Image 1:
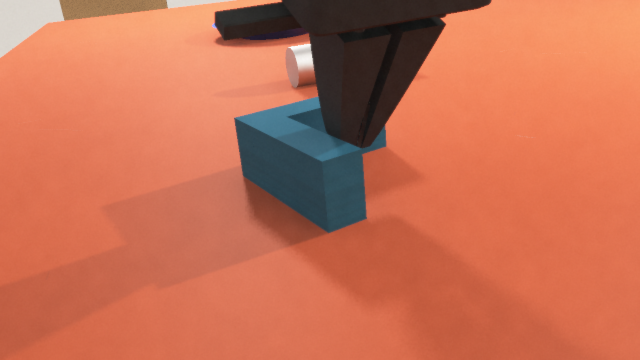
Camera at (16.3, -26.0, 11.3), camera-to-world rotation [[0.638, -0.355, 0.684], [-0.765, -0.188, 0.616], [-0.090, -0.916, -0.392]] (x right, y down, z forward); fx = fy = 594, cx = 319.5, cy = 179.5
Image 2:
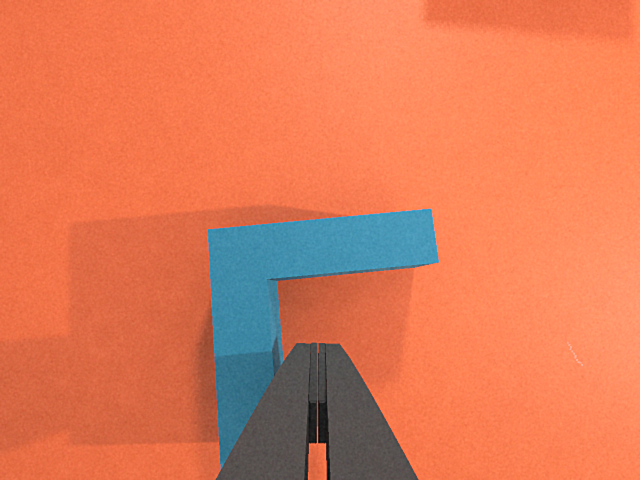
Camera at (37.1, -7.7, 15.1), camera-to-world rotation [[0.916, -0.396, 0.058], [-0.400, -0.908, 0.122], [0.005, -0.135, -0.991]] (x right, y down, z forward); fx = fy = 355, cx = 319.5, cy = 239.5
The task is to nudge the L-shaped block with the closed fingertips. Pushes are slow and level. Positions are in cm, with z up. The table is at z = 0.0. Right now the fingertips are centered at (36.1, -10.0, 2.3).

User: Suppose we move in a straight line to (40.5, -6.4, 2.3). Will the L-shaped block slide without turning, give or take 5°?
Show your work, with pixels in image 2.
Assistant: The push goes from (317, 360) to (387, 219).
In image 2, it goes mostly up.
The center of mass is at (292, 301).
The push's line passes right of the center of mass.
Pushing up, right of the center of mass, turns it counterclockwise.
Answer: No.
